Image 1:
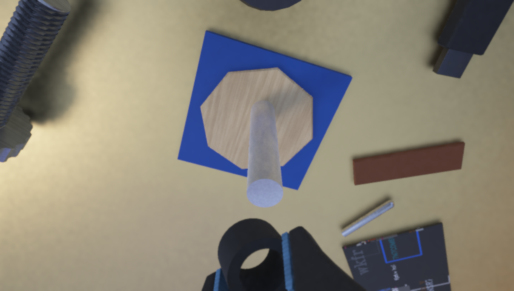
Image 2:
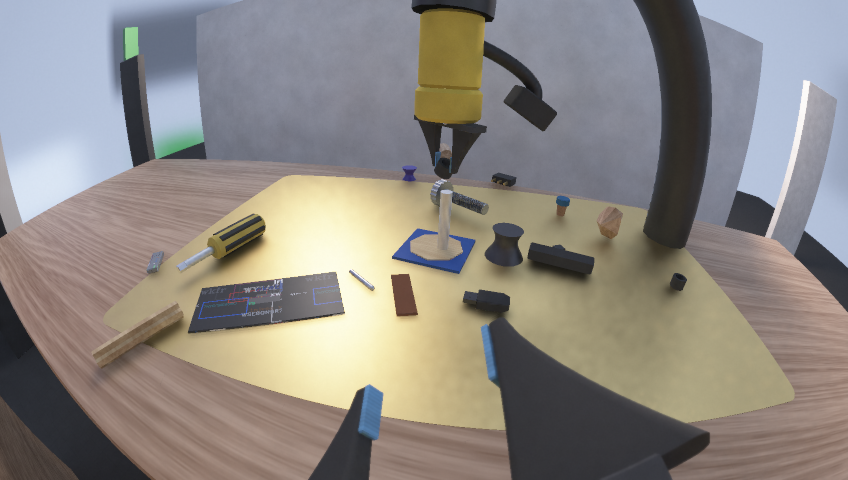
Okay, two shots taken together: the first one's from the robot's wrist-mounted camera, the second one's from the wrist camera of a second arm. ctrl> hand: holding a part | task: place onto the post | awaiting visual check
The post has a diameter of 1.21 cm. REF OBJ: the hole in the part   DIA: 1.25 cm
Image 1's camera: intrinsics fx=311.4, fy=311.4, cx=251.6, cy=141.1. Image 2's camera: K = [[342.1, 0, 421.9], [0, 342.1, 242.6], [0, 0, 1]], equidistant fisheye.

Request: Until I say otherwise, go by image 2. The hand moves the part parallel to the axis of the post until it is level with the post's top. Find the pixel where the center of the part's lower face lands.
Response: [441, 189]

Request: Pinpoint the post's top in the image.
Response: [446, 191]

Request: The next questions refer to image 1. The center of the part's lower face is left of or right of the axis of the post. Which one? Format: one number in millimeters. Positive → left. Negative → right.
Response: 4.7

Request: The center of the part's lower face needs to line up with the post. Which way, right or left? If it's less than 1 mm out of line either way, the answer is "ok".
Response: right

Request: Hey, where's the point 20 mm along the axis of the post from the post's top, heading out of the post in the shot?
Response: [265, 240]

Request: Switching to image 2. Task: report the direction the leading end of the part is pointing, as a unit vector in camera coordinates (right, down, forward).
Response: [-0.37, 0.61, 0.70]

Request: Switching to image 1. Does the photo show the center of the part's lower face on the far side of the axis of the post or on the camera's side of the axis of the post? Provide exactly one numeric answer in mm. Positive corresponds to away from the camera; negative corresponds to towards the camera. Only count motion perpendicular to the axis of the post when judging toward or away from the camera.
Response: 5.4

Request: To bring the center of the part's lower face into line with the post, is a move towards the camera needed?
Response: yes

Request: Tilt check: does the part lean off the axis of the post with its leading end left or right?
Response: left

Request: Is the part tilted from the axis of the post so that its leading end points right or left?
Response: left

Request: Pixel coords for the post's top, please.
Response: [264, 193]

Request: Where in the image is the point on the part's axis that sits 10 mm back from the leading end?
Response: [259, 266]

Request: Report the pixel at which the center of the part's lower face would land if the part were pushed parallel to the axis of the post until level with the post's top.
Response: [250, 205]

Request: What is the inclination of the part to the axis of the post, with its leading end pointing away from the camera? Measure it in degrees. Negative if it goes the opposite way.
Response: 22

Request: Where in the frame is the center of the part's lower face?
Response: [249, 248]

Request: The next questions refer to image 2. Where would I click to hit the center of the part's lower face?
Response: [442, 173]

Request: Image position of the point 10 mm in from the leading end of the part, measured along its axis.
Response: [446, 165]

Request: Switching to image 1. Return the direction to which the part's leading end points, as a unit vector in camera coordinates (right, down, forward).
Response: [-0.29, -0.14, 0.95]

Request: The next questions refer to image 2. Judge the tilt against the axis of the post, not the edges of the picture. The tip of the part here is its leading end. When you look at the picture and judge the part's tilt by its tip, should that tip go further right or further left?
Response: The tip should go further right.
